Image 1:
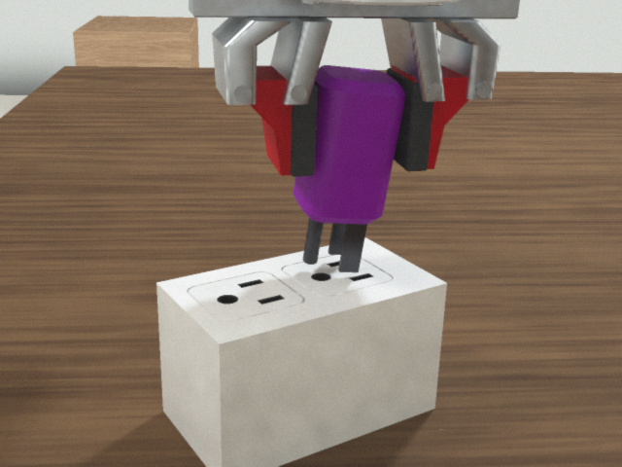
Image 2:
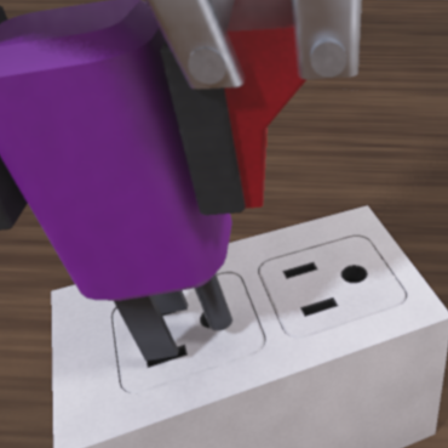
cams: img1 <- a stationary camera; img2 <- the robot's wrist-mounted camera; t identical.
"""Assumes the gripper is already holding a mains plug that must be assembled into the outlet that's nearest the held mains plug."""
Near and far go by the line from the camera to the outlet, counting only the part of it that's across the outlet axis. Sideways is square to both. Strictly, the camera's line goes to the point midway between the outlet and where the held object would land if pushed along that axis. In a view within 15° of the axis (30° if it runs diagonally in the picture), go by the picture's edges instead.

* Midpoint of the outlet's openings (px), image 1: (336,273)

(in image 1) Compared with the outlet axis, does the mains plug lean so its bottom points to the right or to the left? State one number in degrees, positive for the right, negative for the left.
-7

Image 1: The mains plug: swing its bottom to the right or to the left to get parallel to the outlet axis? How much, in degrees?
Right, 7°
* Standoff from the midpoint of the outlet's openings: 2 mm
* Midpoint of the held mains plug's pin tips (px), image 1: (327,262)
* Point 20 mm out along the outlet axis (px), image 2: (164,254)
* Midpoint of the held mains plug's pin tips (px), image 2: (193,328)
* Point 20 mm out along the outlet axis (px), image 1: (339,214)

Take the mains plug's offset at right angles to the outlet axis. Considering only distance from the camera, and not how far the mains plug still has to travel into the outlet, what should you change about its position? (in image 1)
Move it closer to the camera

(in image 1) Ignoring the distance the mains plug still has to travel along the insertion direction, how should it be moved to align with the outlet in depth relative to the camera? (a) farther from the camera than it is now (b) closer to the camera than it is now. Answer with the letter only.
b

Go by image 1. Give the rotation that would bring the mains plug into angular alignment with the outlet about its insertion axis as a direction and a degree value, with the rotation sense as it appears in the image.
anticlockwise 18 deg

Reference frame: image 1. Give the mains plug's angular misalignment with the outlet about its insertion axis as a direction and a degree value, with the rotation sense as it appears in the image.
clockwise 18 deg
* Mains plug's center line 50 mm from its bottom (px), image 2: (91,95)

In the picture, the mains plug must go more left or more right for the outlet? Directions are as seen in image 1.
More right

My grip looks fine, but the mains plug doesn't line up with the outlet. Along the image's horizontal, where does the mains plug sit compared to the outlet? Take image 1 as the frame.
To the left of it.
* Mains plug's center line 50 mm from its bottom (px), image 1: (353,110)
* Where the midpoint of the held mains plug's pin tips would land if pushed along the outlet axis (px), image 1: (327,269)
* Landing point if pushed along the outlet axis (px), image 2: (195,336)
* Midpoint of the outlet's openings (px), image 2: (186,325)

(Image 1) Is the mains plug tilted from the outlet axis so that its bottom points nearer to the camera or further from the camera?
Further

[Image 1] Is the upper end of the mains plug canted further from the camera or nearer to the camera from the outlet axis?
Nearer

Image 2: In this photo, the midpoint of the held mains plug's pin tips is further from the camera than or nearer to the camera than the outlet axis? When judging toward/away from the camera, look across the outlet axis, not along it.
Nearer

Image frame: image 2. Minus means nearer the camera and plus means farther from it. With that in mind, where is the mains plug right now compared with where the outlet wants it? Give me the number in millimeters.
-4 mm
